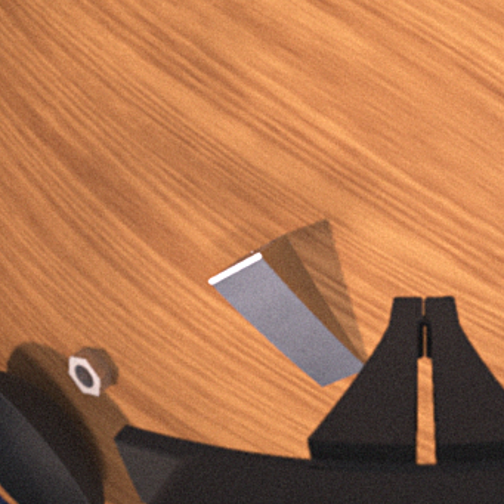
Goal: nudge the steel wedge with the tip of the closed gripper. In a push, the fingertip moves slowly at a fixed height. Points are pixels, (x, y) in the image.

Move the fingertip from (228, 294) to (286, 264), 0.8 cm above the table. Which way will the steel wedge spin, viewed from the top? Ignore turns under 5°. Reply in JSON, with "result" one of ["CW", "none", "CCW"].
{"result": "CW"}
